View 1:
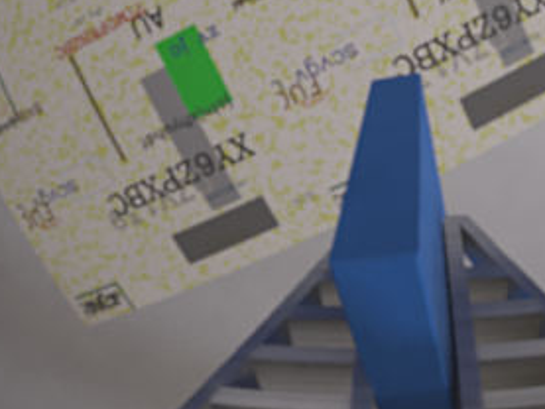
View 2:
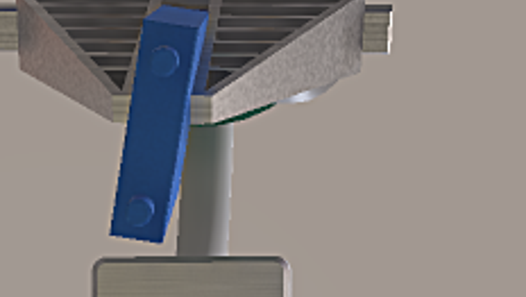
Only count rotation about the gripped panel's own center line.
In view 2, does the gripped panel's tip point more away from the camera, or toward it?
toward

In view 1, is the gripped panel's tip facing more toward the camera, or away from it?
away

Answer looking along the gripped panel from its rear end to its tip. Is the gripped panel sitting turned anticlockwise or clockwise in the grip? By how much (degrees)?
9° anticlockwise

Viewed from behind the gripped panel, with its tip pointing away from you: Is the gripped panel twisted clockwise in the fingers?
no

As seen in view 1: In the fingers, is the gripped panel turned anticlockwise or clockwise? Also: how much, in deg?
9° anticlockwise
